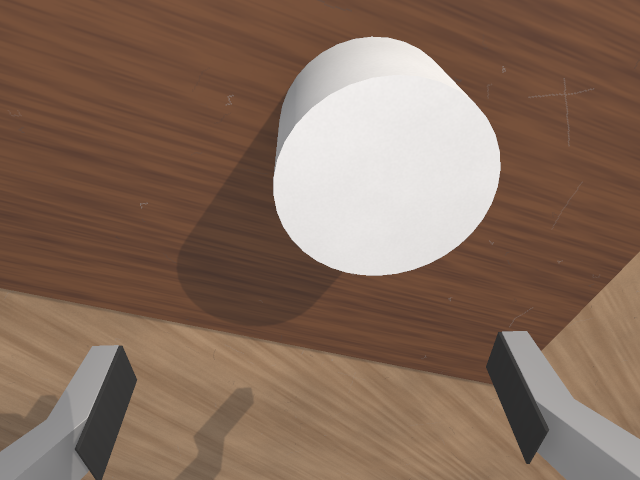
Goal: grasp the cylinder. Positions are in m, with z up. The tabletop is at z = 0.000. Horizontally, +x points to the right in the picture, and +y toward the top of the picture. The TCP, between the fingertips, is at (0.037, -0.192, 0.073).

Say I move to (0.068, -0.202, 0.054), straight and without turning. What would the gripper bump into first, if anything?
Nothing

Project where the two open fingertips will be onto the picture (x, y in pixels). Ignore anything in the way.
(265, 328) and (562, 318)

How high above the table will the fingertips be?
0.054 m
